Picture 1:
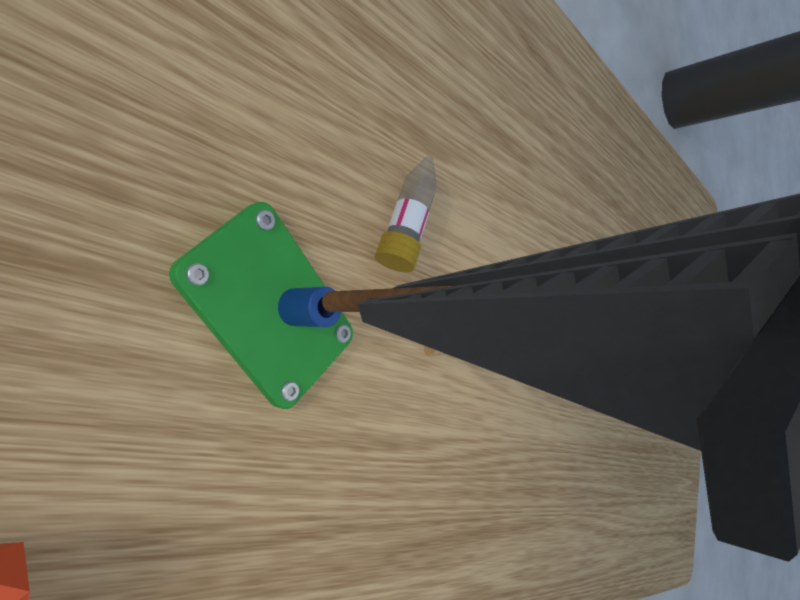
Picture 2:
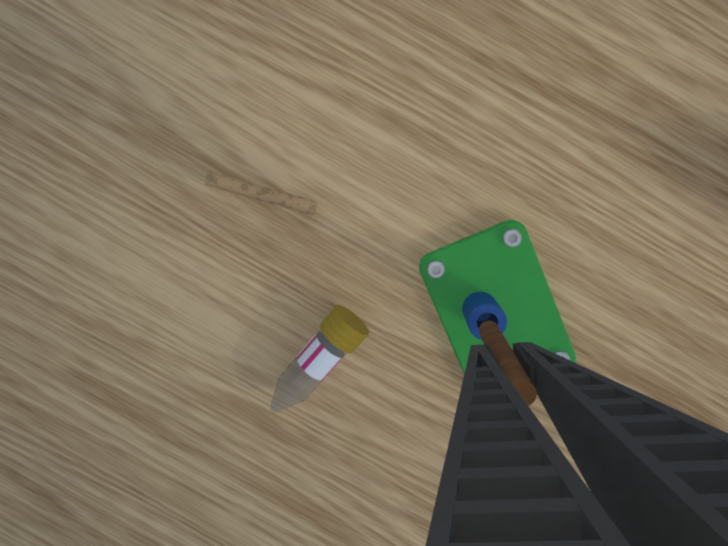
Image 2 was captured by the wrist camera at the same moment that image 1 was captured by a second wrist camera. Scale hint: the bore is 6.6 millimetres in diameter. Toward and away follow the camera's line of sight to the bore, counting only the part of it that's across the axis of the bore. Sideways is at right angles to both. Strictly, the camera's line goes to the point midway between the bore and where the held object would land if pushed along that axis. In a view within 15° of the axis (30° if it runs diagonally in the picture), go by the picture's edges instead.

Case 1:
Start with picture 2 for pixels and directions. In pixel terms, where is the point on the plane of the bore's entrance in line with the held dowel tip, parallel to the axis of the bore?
(487, 327)
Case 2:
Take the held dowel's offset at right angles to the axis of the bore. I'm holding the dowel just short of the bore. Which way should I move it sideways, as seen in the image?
Right.
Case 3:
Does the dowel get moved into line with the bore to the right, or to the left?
right
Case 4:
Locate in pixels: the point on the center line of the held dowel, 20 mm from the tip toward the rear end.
(500, 353)
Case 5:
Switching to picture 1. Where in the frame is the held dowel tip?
(331, 301)
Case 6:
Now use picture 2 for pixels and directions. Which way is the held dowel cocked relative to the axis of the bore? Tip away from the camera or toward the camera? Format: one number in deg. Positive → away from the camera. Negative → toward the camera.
0
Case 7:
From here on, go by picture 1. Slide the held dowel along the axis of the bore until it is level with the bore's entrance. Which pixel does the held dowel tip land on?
(325, 301)
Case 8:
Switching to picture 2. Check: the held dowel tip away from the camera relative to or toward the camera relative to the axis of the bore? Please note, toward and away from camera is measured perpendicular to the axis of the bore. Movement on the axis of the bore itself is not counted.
Away
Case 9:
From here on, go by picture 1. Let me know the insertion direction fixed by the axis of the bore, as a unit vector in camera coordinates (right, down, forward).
[-0.69, 0.01, 0.72]
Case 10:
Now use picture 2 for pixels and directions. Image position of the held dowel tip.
(488, 330)
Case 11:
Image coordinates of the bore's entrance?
(487, 322)
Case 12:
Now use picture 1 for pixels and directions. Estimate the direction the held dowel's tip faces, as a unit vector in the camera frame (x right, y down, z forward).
[-0.69, 0.01, 0.72]
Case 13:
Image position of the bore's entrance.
(326, 306)
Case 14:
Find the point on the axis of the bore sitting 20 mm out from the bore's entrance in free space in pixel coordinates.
(371, 306)
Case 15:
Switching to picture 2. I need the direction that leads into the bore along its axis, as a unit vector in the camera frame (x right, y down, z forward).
[0.10, -0.19, 0.98]
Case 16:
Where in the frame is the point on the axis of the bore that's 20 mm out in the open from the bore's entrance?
(499, 343)
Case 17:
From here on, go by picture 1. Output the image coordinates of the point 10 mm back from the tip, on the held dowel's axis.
(352, 301)
